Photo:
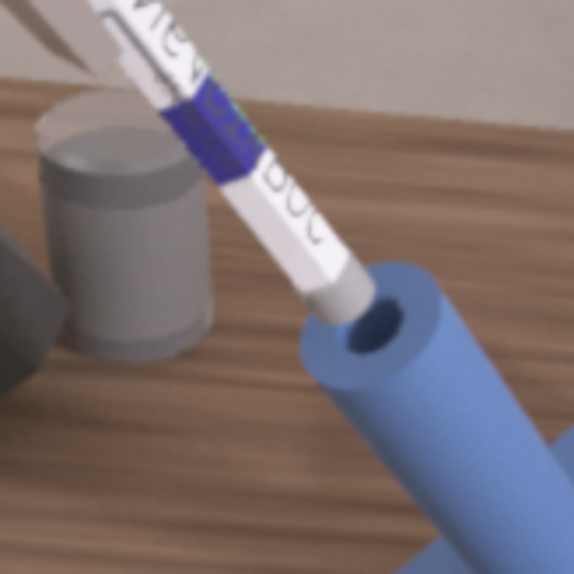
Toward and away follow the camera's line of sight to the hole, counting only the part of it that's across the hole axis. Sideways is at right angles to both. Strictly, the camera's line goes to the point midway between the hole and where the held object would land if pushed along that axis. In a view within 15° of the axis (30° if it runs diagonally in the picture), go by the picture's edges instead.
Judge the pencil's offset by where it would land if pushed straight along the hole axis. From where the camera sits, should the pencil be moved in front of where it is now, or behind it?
in front

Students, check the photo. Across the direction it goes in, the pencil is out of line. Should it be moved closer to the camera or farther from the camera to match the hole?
Closer

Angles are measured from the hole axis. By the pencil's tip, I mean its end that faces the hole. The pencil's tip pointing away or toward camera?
toward

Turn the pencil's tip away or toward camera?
away
